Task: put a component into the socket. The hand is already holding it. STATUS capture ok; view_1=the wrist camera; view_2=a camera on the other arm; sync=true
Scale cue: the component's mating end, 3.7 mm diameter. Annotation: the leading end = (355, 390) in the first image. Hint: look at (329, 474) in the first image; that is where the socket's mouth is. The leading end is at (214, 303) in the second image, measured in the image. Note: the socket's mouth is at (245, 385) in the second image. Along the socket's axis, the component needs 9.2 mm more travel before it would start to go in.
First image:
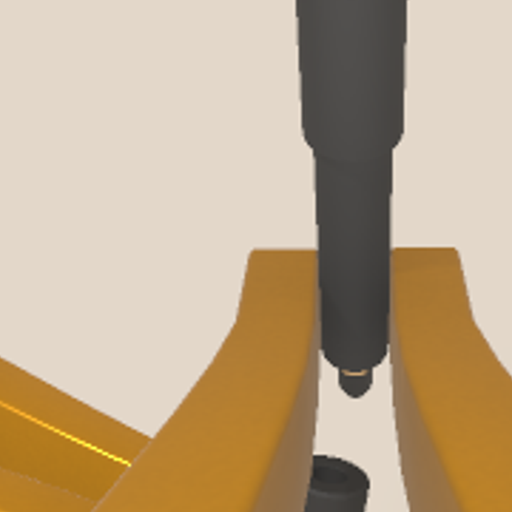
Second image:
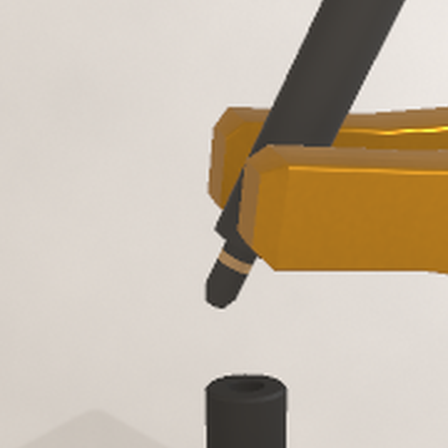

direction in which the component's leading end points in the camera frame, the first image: [0.00, 0.65, 0.76]
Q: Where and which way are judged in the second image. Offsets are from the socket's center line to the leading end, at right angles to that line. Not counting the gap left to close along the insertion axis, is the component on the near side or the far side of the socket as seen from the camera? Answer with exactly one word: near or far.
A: far
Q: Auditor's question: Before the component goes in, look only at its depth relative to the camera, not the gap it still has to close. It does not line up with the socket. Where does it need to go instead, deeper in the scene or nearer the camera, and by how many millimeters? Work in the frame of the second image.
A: Nearer the camera, 0.6 mm
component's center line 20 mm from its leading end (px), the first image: (354, 259)
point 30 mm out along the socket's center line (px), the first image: (374, 214)
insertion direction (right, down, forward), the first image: [-0.17, 0.91, 0.39]
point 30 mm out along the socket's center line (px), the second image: (241, 93)
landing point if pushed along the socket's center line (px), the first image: (342, 463)
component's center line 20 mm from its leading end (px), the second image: (301, 126)
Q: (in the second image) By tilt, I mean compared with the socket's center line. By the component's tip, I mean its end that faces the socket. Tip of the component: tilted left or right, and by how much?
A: Left by 28°
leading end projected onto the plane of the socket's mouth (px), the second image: (216, 384)
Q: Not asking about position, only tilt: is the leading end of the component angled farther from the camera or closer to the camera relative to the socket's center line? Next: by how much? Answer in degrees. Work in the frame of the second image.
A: 2 degrees farther
